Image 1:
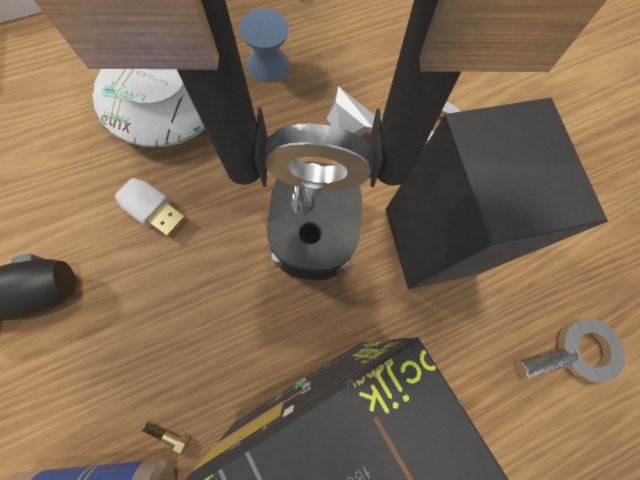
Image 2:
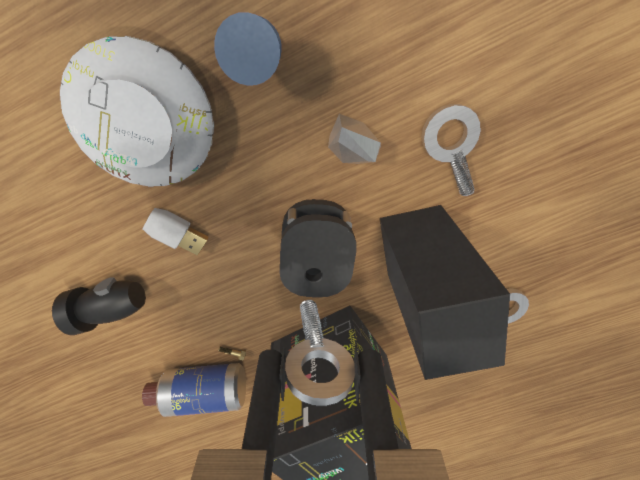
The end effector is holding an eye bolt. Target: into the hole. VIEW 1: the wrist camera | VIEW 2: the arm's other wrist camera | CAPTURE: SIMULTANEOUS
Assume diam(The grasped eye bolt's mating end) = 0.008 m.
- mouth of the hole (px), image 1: (310, 233)
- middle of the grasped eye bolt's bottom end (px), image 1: (302, 204)
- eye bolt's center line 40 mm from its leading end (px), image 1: (321, 153)
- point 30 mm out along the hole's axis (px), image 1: (313, 206)
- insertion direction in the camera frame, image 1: [-0.06, 0.29, 0.96]
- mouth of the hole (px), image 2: (313, 275)
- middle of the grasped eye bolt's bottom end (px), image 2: (308, 305)
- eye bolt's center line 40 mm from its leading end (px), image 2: (321, 380)
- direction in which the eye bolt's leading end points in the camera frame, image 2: [-0.16, -0.57, 0.81]
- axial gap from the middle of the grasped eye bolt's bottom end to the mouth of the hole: 26.1 mm
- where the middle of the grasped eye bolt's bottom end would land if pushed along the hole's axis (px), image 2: (307, 272)
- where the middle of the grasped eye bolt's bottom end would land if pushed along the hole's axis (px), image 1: (301, 228)
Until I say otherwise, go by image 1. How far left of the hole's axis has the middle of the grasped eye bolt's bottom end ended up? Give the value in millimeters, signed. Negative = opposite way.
3.6
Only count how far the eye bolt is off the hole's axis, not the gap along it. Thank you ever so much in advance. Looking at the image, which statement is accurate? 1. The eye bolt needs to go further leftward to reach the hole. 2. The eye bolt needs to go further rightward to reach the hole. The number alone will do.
2
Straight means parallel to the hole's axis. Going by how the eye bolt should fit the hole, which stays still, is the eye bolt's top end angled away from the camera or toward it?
The top end is angled 4 degrees toward the camera.
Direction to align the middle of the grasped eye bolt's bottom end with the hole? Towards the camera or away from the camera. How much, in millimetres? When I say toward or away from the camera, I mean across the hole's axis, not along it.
towards, 1.9 mm
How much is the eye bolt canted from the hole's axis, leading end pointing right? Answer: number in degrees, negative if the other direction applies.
-6
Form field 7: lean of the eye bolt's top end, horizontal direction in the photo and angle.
Right, 6°
